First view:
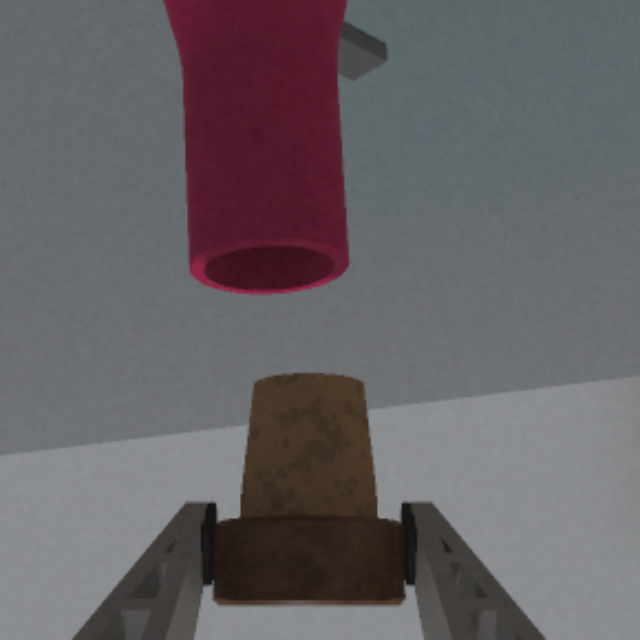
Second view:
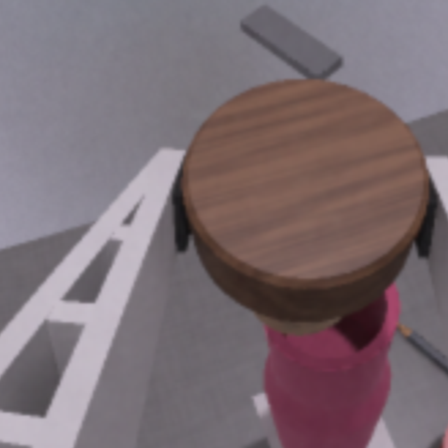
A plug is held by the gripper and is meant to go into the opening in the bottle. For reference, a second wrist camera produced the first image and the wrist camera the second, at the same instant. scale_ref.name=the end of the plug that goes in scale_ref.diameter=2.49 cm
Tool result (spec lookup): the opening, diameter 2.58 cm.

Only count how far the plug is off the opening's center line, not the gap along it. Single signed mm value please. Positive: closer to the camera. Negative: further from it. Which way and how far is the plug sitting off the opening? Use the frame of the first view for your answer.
6
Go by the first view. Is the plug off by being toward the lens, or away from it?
Toward the lens, 6 mm.
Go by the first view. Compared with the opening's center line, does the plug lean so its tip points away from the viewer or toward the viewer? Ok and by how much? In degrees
0°
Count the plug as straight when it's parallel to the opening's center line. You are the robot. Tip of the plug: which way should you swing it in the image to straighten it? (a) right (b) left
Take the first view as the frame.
b
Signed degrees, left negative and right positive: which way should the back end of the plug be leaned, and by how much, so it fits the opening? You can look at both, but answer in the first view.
+3°
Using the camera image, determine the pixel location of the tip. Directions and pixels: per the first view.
x=308, y=385
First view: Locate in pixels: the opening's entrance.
x=269, y=269
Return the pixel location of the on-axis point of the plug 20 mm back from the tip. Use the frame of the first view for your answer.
x=308, y=492
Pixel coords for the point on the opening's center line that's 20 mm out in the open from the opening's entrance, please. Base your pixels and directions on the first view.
x=274, y=368
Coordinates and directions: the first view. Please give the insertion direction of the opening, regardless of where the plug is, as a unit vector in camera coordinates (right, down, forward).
[-0.05, -0.99, 0.16]
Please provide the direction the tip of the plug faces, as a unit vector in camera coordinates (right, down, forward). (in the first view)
[0.00, -0.99, 0.16]
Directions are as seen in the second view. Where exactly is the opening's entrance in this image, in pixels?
x=330, y=304
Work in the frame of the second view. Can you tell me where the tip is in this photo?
x=298, y=284
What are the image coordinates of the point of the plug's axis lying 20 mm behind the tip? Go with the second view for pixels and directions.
x=302, y=236
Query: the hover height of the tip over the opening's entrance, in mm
25
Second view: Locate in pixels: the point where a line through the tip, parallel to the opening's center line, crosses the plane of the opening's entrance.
x=301, y=327
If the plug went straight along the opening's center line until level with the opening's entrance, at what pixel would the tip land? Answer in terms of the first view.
x=301, y=257
